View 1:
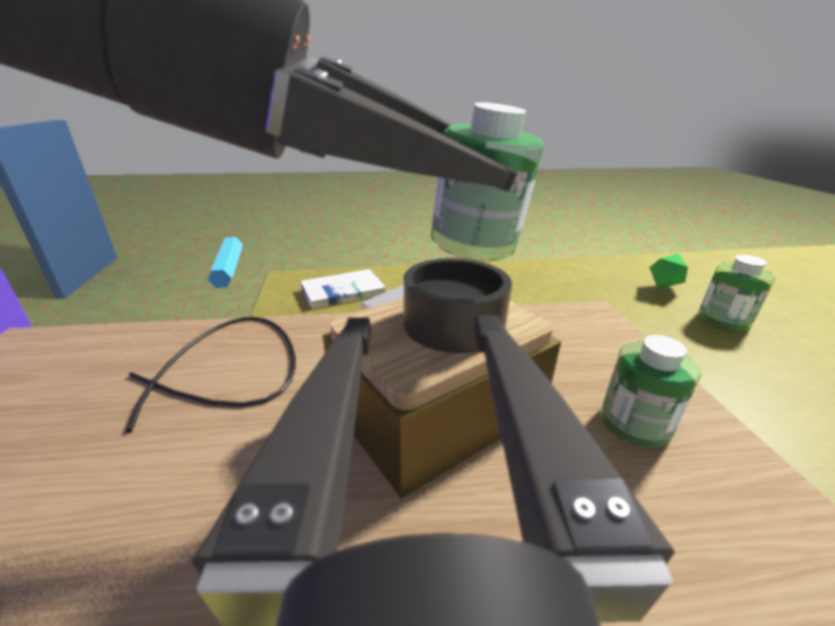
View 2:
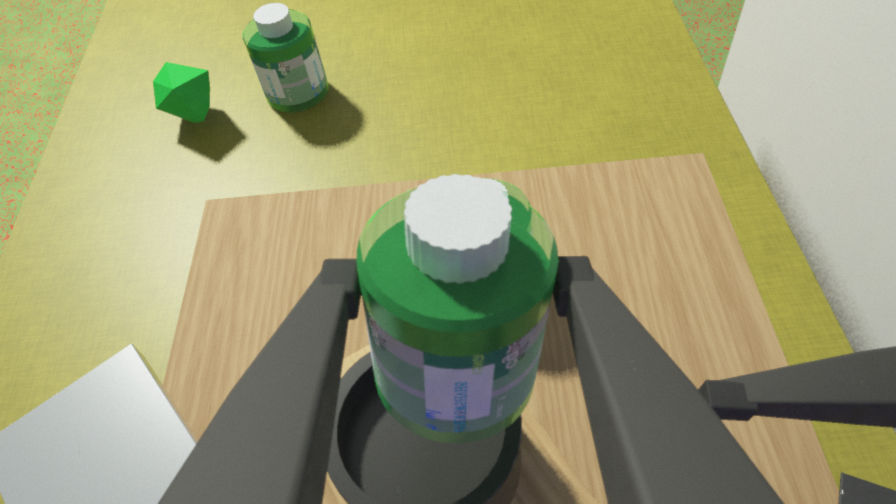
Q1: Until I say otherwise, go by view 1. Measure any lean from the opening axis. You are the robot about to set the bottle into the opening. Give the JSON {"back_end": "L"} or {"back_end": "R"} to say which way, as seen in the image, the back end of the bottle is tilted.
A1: {"back_end": "R"}
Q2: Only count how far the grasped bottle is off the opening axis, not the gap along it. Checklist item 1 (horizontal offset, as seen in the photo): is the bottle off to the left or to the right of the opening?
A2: Right
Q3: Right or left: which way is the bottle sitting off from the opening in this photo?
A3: right
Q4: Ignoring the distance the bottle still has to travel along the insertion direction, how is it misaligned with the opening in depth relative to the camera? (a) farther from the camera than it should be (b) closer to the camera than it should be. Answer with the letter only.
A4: b
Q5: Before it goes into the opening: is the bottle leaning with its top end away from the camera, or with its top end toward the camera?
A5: toward
